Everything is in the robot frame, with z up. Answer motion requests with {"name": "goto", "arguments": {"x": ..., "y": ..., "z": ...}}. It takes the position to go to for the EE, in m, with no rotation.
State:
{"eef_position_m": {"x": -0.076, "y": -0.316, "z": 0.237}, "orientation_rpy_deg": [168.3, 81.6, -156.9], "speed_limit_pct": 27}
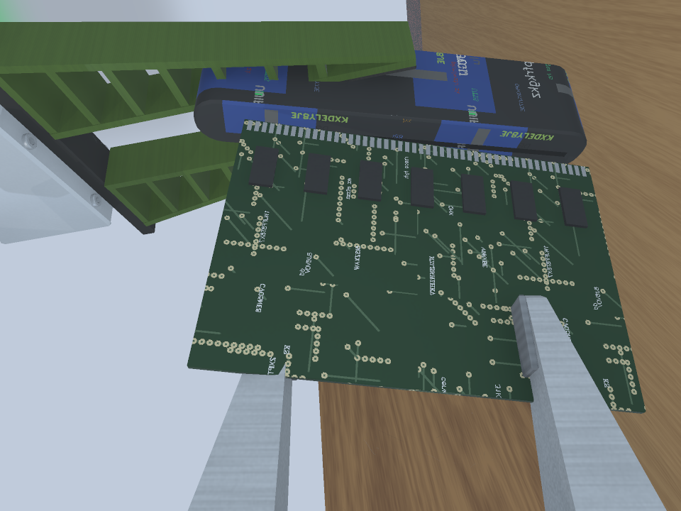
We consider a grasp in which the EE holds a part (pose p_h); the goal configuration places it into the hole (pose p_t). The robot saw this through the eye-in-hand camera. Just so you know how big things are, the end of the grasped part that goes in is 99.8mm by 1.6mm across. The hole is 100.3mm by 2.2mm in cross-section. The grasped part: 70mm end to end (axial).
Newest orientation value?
[168.3, 81.6, -156.9]
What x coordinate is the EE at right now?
-0.076 m
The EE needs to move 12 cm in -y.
{"name": "goto", "arguments": {"x": -0.076, "y": -0.436, "z": 0.237}}
